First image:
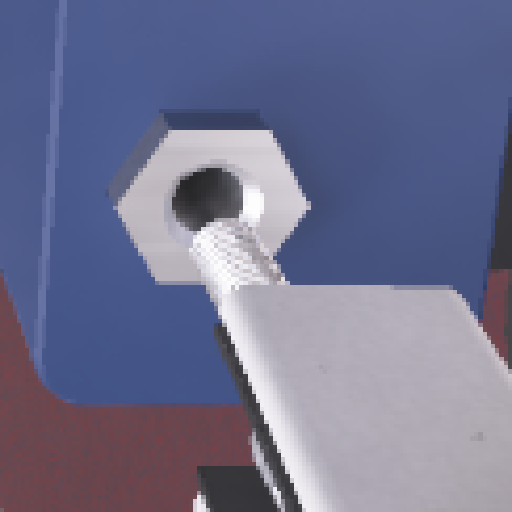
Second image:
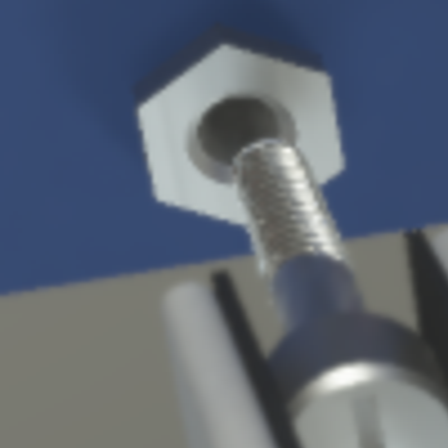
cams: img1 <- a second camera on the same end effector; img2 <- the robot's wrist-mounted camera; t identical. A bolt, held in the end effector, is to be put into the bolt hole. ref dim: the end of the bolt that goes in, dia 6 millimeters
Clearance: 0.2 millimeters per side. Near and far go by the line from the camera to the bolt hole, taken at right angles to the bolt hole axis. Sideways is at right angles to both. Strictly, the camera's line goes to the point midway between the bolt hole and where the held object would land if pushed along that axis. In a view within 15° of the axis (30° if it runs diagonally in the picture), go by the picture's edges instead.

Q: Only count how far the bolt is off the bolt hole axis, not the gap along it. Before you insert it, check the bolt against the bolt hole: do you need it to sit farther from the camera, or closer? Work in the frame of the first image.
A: Closer
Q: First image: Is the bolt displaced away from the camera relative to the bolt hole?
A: Yes
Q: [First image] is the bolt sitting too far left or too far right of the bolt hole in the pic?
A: too far left
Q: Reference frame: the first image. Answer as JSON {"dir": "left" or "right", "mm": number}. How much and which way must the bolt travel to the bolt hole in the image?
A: {"dir": "right", "mm": 0.9}
